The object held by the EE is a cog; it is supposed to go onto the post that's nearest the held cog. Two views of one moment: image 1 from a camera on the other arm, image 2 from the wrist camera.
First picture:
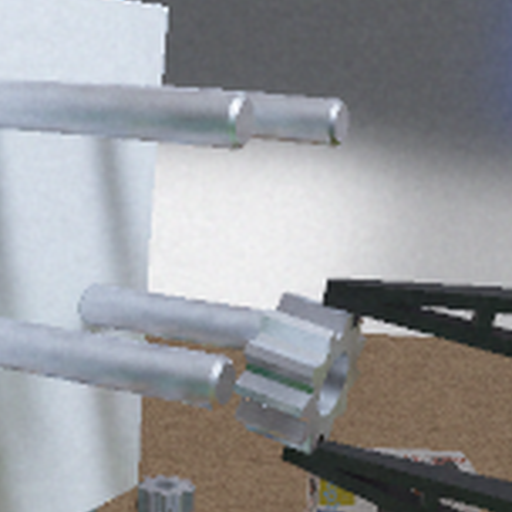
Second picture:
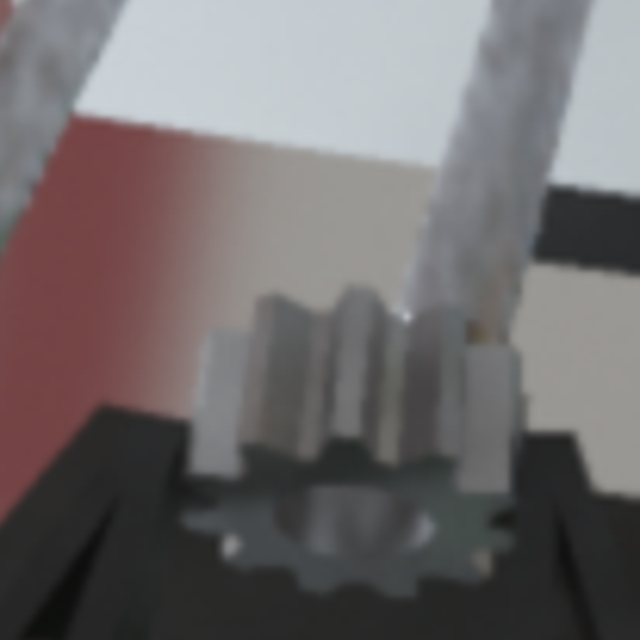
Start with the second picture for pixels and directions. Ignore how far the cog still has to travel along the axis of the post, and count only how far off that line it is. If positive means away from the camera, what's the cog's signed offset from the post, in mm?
-3 mm
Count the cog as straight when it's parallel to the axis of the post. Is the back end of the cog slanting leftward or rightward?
It slants rightward.
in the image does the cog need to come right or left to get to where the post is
right
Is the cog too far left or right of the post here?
left
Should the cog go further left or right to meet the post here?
right
